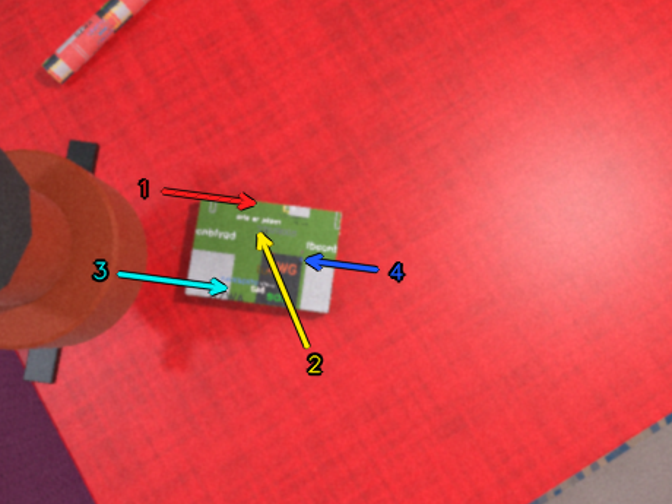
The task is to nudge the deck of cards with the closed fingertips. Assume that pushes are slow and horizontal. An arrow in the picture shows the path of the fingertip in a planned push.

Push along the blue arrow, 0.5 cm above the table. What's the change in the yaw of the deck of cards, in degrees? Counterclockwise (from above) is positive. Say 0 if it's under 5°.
0
